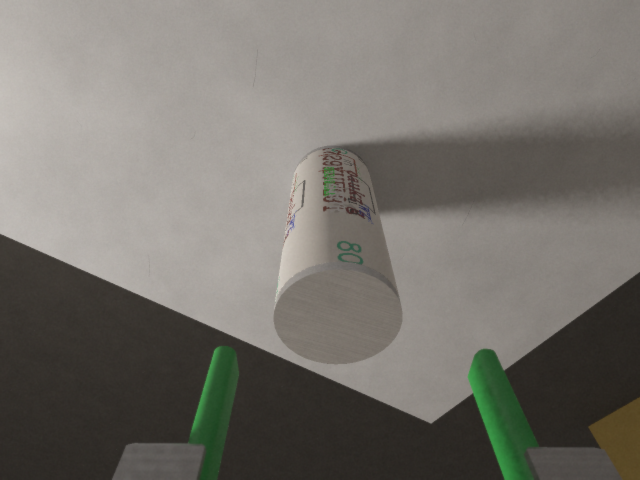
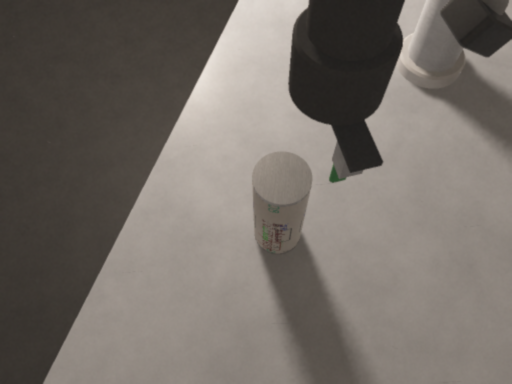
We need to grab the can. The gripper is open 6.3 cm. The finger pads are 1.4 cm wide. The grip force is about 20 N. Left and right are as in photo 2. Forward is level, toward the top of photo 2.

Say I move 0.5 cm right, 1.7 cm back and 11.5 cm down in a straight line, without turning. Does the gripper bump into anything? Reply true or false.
true
